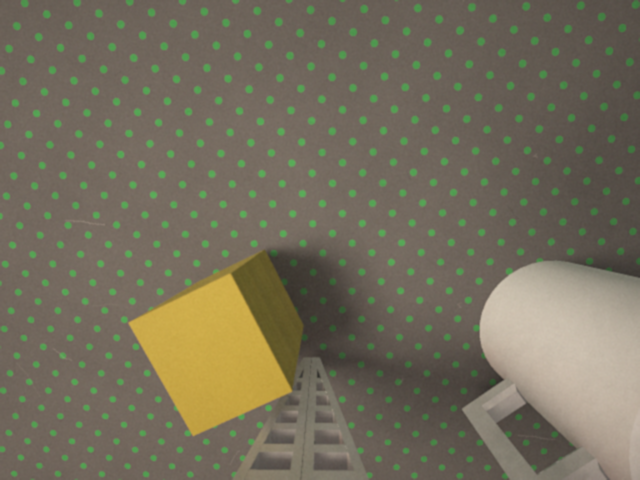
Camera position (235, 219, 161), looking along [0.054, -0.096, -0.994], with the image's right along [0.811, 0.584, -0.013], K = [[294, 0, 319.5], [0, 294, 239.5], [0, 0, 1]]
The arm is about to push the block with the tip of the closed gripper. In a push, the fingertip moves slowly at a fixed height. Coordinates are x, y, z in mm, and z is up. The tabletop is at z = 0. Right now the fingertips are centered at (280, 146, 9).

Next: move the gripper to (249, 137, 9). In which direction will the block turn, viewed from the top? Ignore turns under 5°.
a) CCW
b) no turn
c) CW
c

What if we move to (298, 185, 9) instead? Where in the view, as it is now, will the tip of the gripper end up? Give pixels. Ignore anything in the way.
(381, 330)
